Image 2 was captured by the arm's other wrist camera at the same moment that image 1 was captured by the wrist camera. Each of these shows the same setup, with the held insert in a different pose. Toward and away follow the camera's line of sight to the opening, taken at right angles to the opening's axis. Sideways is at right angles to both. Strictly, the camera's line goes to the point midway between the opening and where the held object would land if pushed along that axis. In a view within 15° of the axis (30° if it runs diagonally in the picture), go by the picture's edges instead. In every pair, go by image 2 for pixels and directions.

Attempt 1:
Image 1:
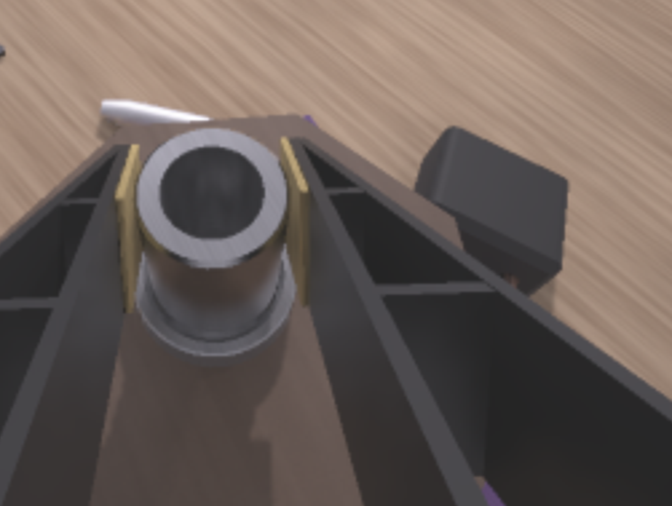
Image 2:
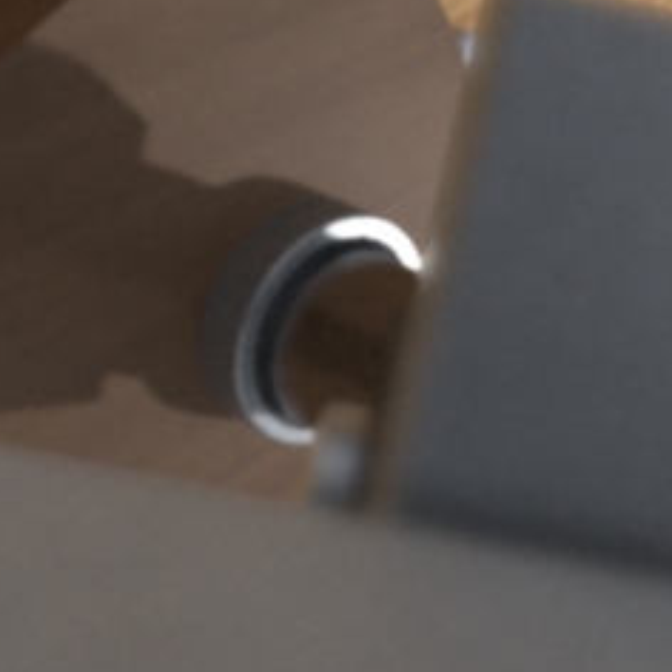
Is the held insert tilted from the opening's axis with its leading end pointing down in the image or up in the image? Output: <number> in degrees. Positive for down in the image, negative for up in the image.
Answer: 0

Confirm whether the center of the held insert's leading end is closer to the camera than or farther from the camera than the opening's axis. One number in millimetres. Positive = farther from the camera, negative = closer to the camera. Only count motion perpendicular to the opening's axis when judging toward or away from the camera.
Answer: 0.1

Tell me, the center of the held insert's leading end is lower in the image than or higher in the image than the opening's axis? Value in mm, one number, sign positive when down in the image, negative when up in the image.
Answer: 0.1

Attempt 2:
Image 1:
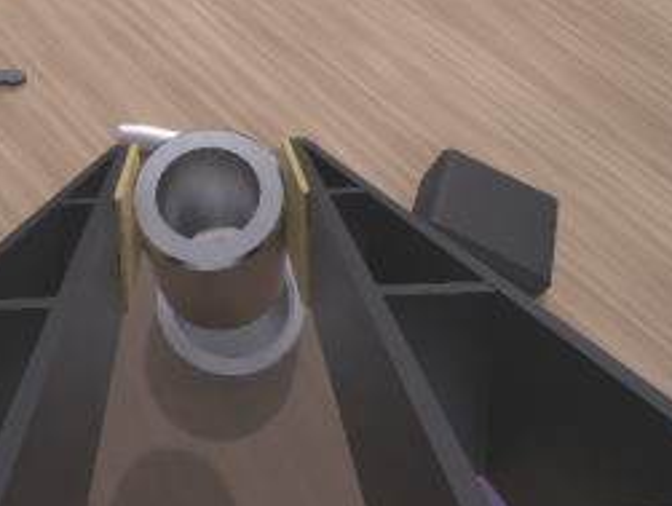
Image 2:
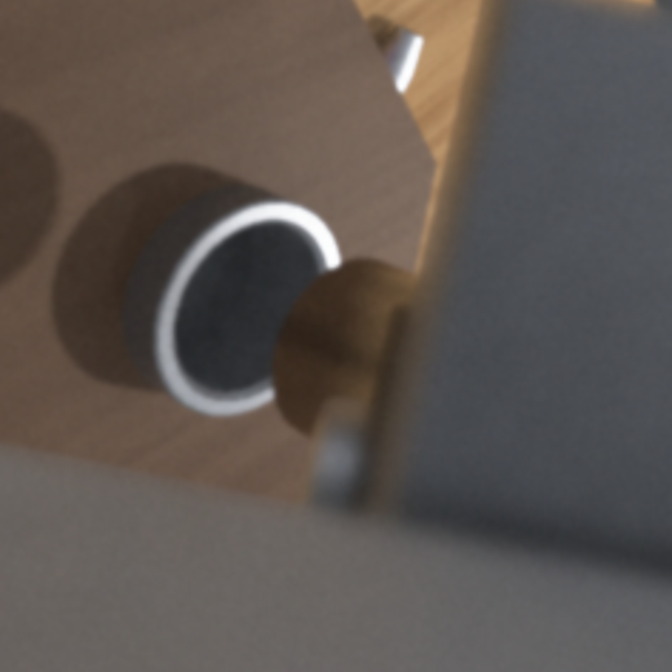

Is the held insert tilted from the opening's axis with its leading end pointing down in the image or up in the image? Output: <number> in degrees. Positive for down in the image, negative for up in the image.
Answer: 3

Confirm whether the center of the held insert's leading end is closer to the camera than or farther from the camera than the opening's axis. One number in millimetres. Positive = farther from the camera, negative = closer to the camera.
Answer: -1.2

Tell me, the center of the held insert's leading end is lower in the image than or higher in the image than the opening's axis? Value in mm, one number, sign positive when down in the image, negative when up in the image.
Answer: -1.4

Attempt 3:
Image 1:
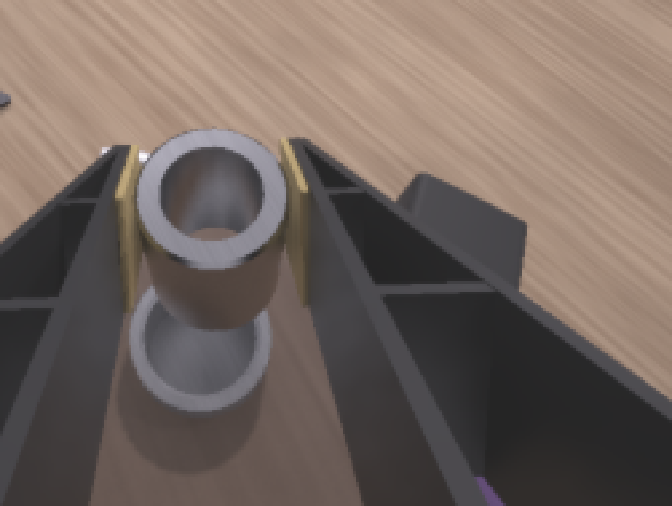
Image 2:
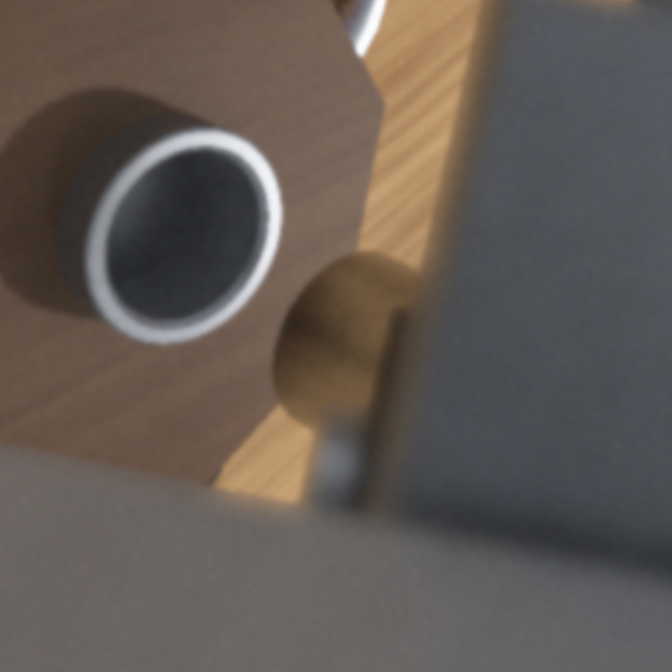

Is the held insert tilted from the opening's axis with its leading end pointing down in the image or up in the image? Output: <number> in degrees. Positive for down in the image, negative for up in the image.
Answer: 1

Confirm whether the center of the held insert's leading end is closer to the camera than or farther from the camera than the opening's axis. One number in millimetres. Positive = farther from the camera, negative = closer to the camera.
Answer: 5.0

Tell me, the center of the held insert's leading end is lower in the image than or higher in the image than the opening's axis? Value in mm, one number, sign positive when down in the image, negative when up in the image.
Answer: 1.3
